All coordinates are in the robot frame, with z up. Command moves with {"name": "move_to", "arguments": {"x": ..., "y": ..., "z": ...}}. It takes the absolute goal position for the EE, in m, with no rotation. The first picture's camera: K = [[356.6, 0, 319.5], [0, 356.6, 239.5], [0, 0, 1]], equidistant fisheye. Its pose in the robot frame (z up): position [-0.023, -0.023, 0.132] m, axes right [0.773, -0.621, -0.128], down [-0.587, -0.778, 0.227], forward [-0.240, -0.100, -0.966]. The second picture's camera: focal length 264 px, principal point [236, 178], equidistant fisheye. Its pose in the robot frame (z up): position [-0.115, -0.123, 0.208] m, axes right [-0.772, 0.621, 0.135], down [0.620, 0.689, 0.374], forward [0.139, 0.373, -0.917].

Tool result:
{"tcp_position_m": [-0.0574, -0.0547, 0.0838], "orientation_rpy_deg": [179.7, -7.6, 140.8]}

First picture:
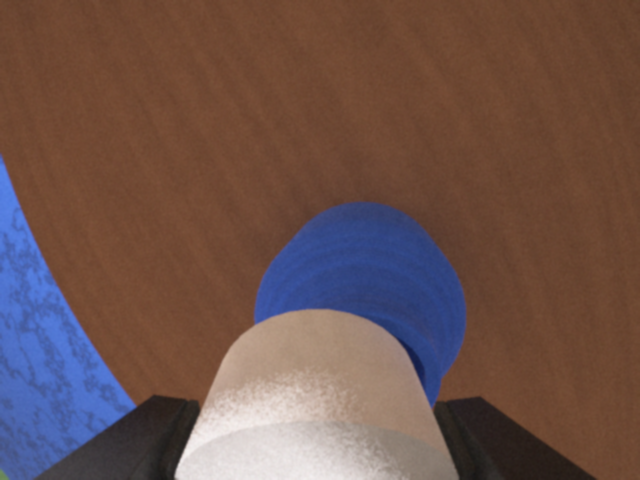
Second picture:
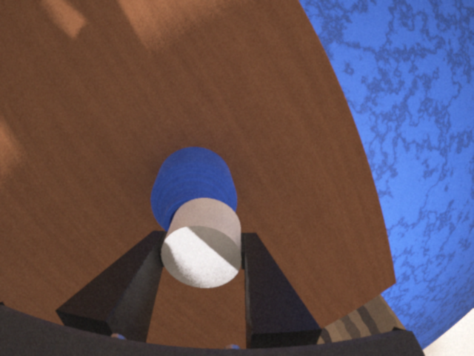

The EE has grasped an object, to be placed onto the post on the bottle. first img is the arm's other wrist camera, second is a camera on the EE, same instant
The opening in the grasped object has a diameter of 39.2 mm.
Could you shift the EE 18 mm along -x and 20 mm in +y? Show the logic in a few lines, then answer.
Now at [-0.0574, -0.0547, 0.0838]
Move by [-0.0180, 0.0200, 0.0000]
x: -0.0574 - 0.0180 = -0.0754
y: -0.0547 + 0.0200 = -0.0347
z: 0.0838 + 0.0000 = 0.0838
=> {"name": "move_to", "arguments": {"x": -0.0754, "y": -0.0347, "z": 0.0838}}
